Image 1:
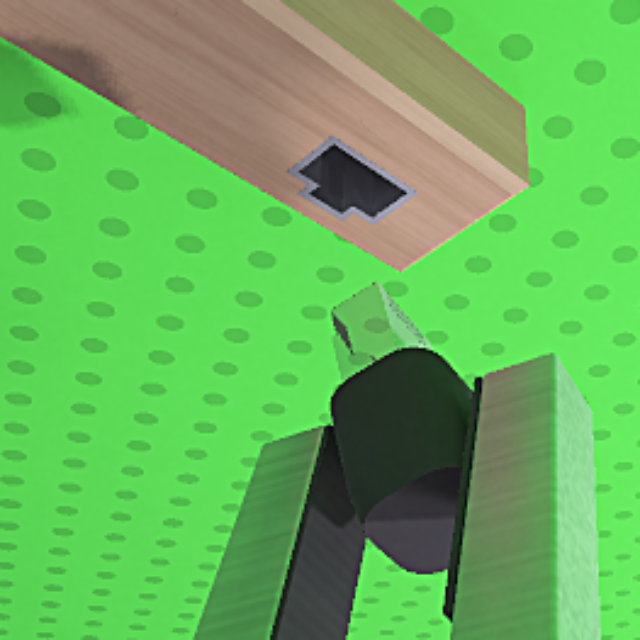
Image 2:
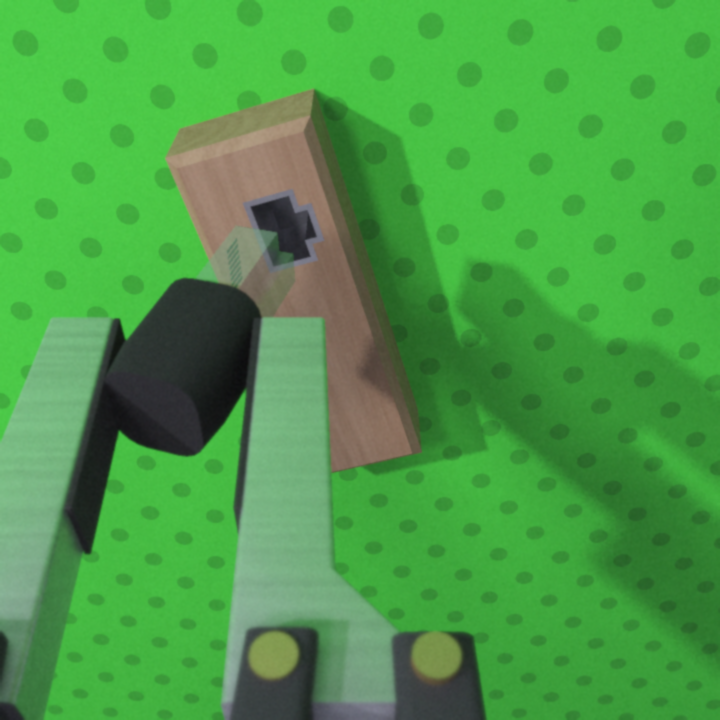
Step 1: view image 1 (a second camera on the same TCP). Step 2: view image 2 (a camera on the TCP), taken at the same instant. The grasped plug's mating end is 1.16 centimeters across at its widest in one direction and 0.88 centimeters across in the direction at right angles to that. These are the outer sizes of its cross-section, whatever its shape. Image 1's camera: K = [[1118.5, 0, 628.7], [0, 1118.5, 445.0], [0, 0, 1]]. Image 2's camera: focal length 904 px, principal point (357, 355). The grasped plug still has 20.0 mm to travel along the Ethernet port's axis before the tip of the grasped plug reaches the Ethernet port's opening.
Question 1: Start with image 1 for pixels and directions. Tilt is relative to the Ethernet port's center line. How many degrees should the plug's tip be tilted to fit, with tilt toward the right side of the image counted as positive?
10°
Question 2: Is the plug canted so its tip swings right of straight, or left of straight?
Left
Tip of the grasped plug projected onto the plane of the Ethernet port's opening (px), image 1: (383, 201)
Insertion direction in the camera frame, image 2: [0.00, -0.54, 0.84]
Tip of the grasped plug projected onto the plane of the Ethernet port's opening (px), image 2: (271, 206)
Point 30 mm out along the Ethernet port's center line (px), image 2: (266, 321)
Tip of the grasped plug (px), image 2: (260, 260)
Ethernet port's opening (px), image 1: (353, 182)
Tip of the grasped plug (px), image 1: (381, 325)
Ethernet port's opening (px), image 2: (281, 232)
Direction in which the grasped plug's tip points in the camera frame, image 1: [-0.32, -0.66, 0.68]
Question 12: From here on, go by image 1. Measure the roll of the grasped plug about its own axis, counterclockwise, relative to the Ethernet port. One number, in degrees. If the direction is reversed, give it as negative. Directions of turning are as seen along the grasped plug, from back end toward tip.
-17
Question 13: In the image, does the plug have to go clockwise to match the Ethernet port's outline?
No.
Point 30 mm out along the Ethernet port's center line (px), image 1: (346, 378)
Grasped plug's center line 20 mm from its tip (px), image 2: (202, 344)
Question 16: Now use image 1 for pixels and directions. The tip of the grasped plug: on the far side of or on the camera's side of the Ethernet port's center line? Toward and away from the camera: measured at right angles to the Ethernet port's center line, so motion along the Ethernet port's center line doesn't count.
Far side
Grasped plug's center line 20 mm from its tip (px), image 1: (412, 432)
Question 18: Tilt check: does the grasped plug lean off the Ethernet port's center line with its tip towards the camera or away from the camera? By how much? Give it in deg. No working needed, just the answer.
18° away
